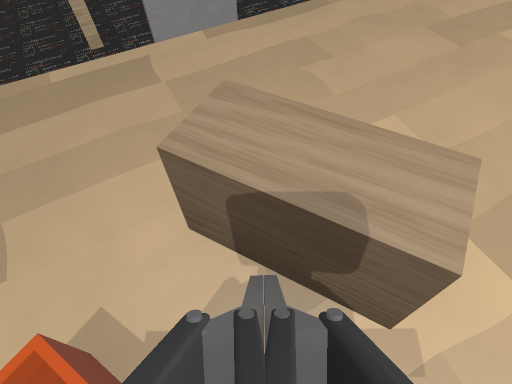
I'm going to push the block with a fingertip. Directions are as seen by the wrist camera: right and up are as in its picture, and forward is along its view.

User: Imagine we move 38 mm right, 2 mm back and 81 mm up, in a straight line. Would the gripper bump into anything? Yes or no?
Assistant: Yes

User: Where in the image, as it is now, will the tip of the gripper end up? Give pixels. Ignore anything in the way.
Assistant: (358, 99)

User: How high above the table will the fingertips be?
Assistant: 84 mm

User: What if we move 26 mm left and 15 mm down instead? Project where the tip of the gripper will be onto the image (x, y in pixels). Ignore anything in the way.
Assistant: (198, 337)

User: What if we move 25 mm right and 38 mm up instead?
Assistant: (326, 207)
